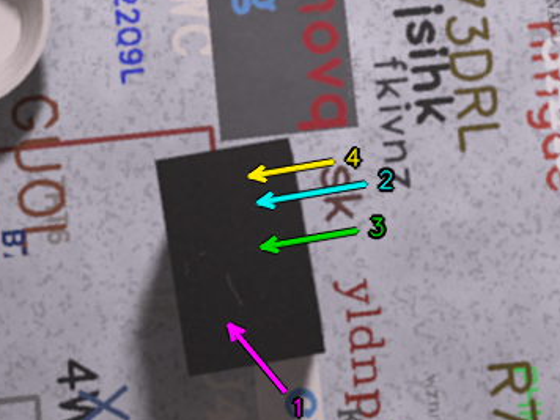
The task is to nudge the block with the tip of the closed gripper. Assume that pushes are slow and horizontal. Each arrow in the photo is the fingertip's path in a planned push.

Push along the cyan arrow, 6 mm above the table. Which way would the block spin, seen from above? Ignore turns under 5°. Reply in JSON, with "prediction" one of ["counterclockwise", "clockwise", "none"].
{"prediction": "counterclockwise"}
